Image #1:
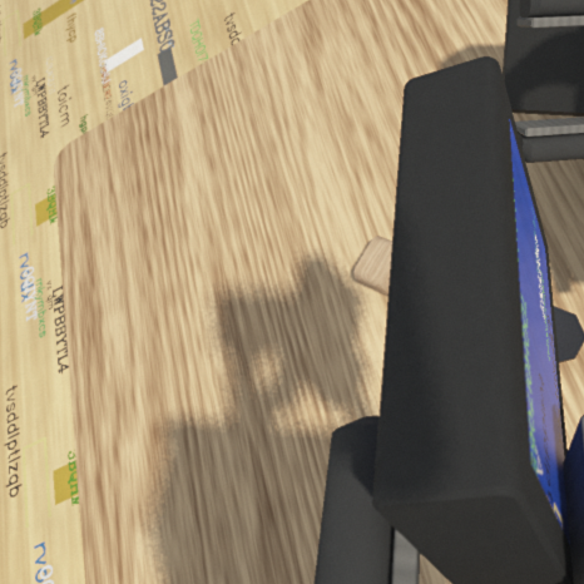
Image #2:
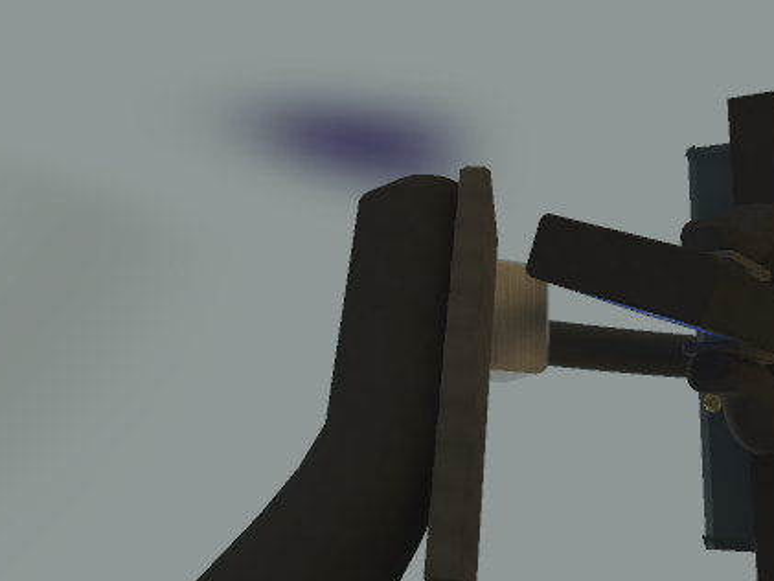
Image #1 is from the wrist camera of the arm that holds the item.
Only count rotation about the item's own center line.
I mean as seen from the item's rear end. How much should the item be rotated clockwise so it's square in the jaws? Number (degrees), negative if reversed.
+18.3

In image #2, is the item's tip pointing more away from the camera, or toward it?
Toward
